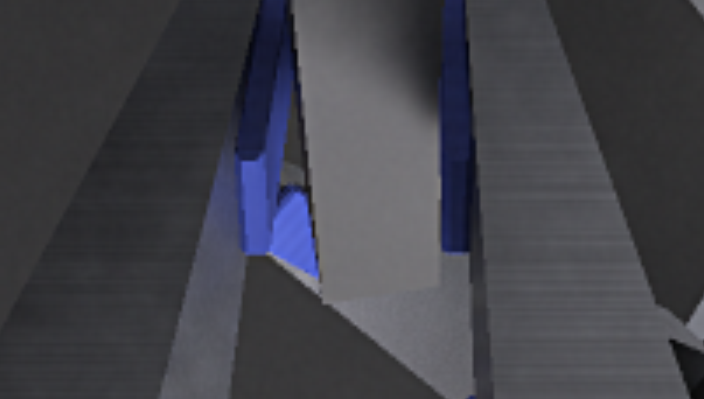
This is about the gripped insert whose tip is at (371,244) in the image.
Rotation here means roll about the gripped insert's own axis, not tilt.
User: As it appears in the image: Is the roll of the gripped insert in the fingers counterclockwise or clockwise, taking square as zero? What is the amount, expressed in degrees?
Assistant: 10° counterclockwise
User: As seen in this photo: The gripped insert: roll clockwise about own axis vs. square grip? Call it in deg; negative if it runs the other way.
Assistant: -10
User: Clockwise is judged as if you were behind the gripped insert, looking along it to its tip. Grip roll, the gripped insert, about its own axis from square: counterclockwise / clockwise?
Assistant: counterclockwise
